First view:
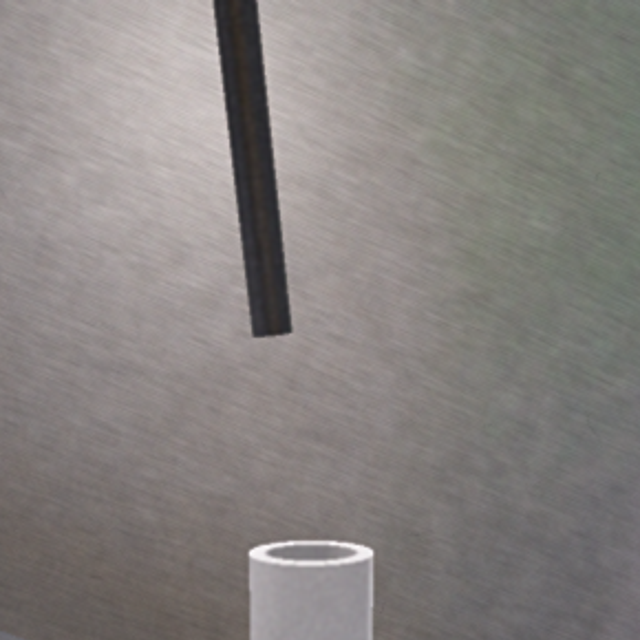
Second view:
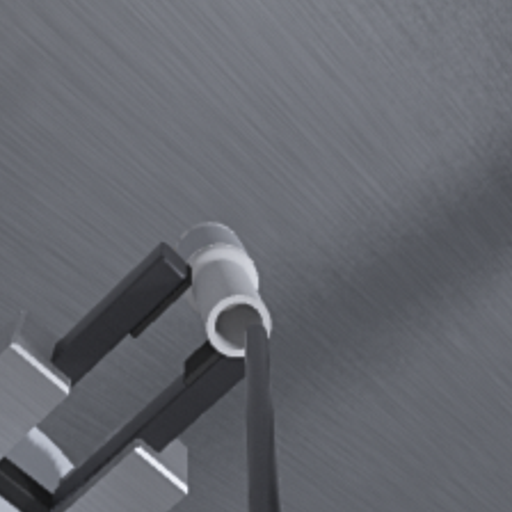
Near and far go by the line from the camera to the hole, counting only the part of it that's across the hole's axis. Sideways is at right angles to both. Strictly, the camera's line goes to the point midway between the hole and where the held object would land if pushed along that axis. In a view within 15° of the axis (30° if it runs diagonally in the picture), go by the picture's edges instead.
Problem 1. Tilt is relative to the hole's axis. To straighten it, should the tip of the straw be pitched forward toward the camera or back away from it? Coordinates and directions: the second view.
The tip should be pitched forward toward the camera.
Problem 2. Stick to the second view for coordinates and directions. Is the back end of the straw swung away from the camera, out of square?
No
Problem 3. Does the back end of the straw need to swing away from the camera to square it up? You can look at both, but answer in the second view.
Yes
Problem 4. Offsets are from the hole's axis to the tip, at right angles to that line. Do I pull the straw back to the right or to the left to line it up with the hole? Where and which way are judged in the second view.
left
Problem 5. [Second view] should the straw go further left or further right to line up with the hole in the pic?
further left
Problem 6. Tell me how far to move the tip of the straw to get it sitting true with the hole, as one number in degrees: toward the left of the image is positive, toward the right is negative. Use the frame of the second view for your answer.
7°
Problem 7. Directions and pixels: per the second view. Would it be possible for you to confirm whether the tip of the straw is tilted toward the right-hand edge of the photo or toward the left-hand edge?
It is tilted toward the right-hand edge.
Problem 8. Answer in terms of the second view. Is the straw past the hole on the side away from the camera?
No
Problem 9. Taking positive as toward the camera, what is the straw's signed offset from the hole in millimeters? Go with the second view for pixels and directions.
+5 mm
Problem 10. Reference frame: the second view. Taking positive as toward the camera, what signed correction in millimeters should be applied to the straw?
-5 mm
